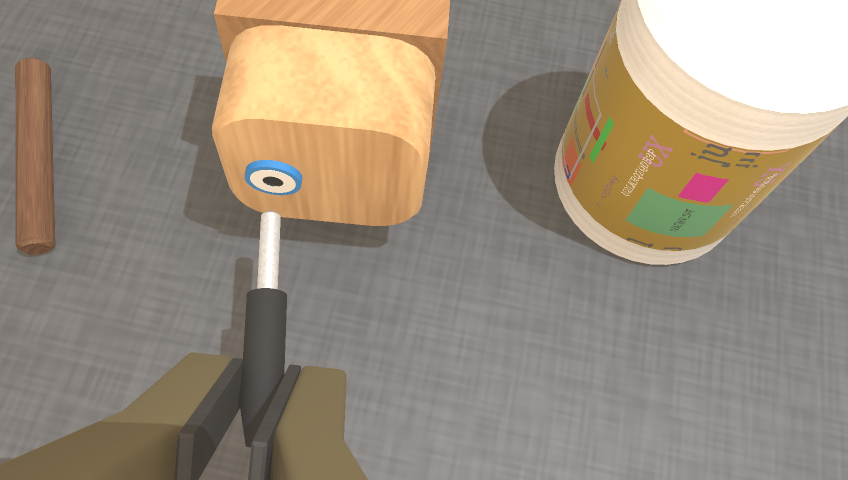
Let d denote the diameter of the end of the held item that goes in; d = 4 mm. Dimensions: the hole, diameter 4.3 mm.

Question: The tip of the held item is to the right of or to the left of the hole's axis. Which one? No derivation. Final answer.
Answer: Right

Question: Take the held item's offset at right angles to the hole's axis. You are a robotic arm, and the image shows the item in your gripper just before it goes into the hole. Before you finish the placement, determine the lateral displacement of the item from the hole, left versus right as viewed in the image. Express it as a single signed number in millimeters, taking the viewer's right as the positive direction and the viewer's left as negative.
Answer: +0.8 mm

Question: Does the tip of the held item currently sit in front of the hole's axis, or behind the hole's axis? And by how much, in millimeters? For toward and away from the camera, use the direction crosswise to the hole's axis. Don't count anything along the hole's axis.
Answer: Behind, 3.6 mm

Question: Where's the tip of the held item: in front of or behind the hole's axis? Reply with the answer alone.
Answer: Behind

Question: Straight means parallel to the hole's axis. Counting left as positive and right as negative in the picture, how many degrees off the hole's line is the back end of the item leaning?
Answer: -6°

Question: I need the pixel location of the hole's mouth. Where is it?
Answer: (272, 181)

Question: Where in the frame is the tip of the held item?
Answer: (271, 213)

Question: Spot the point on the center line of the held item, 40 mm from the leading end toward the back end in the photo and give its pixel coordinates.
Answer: (261, 406)

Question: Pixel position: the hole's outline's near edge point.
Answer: (273, 176)

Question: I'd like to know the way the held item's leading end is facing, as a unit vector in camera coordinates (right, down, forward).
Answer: [-0.04, -0.91, 0.42]

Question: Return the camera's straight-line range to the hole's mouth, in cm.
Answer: 16.1 cm

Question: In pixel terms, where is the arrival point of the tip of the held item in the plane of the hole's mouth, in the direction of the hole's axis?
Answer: (275, 190)

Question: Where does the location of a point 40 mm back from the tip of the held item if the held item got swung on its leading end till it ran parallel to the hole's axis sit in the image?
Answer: (236, 405)

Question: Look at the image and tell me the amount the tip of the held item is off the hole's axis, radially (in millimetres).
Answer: 3.6 mm
